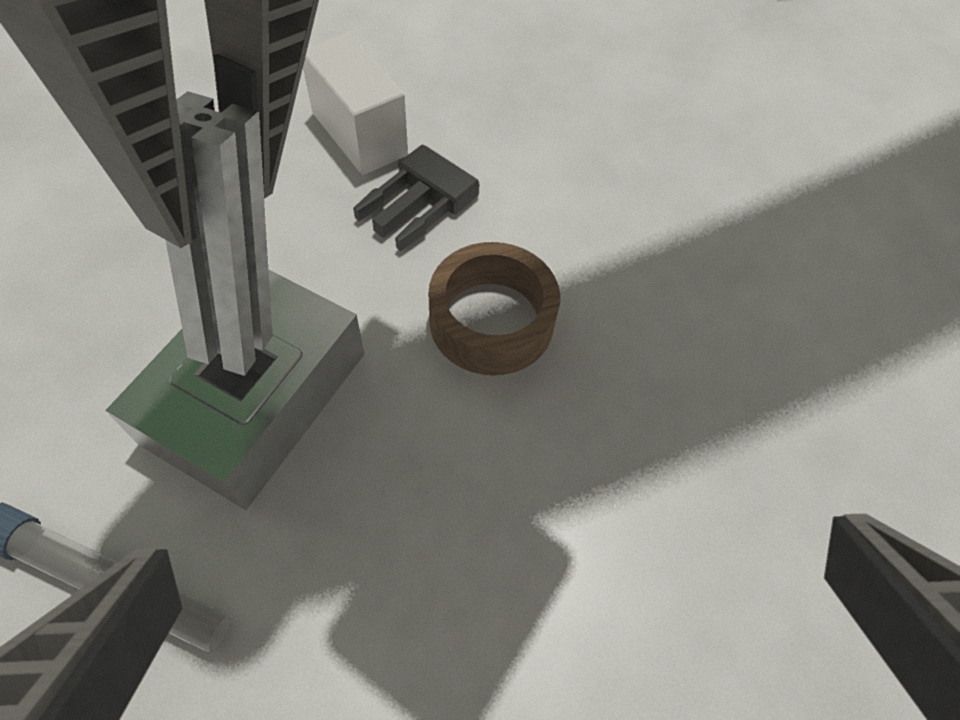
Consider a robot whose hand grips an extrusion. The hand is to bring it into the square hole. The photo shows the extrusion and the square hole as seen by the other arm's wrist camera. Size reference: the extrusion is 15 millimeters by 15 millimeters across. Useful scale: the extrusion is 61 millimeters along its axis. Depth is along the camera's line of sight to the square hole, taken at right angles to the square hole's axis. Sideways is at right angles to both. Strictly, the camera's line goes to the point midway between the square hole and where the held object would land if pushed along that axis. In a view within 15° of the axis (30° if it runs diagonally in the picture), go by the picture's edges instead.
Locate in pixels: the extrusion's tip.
(231, 346)
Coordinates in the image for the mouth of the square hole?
(236, 365)
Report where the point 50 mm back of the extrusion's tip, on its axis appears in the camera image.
(209, 171)
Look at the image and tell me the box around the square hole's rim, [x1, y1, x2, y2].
[197, 334, 274, 398]
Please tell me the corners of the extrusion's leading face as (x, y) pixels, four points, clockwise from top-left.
(218, 319), (272, 336), (244, 375), (187, 357)
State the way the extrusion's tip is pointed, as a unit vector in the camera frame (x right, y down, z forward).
[-0.16, 0.68, 0.71]
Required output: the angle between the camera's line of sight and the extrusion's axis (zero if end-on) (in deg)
45°
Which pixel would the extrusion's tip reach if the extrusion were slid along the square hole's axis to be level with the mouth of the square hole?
(255, 393)
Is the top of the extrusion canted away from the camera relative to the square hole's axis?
yes
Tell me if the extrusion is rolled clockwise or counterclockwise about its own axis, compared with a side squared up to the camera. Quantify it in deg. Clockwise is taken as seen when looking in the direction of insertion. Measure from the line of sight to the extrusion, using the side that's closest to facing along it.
clockwise, 33°
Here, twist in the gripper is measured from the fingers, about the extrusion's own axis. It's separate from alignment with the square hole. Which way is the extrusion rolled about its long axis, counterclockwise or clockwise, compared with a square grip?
counterclockwise
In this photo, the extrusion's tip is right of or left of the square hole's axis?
right
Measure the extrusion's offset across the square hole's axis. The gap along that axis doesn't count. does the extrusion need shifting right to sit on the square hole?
no
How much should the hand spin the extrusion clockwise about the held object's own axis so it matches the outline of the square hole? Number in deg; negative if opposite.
+13
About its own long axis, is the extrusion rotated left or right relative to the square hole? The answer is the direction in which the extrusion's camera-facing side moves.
right
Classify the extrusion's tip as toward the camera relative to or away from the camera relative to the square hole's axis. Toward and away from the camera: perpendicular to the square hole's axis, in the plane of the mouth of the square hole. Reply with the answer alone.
toward
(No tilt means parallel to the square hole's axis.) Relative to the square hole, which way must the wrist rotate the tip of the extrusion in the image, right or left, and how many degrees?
Right, 14 degrees
